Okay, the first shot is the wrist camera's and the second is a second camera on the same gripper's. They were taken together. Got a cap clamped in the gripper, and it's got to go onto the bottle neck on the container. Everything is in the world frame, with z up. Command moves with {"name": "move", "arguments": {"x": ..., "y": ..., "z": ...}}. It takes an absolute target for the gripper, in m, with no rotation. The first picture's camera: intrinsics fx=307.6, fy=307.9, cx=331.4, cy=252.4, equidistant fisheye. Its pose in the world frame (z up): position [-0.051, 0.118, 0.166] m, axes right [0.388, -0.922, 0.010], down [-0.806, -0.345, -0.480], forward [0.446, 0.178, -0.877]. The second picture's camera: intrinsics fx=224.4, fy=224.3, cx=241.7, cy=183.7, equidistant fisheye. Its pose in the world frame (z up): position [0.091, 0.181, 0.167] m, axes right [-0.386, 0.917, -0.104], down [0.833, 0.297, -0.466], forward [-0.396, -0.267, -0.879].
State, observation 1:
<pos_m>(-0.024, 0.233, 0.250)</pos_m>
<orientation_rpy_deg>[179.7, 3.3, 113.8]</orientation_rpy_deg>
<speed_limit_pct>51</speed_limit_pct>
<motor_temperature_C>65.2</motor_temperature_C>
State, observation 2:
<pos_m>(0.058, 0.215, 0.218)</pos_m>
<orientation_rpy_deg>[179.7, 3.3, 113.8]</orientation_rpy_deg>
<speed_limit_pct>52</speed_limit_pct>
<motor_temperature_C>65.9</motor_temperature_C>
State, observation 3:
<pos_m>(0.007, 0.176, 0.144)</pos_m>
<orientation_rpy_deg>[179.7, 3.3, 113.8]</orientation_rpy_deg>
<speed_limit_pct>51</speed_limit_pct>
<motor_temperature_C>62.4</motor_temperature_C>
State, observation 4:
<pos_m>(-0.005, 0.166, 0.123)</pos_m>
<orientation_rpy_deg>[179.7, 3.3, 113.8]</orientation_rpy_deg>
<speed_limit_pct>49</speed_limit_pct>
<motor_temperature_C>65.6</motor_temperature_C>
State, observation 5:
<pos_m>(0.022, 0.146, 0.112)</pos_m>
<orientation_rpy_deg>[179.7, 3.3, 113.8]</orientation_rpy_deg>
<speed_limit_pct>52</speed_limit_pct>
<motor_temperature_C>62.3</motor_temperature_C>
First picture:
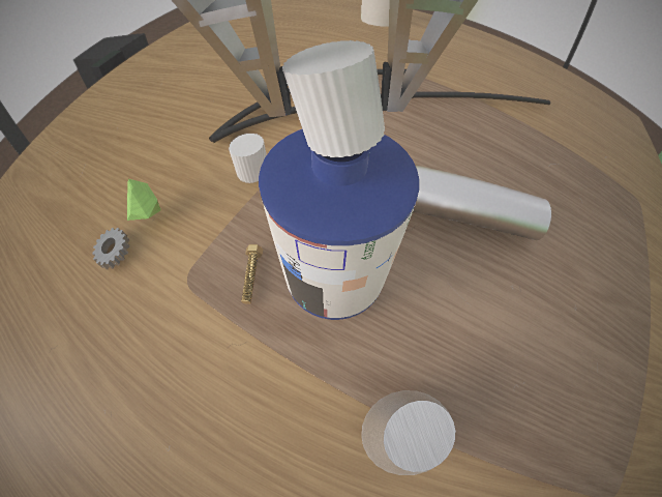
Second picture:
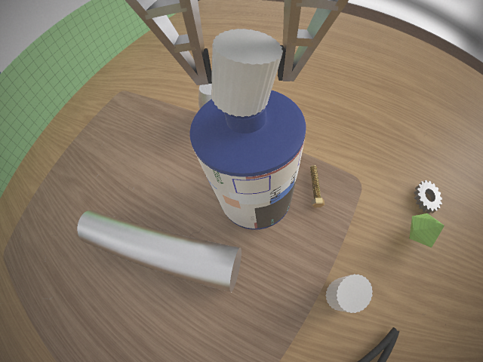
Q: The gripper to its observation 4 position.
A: {"name": "move", "arguments": {"x": -0.005, "y": 0.166, "z": 0.123}}

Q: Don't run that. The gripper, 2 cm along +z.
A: {"name": "move", "arguments": {"x": 0.022, "y": 0.146, "z": 0.132}}
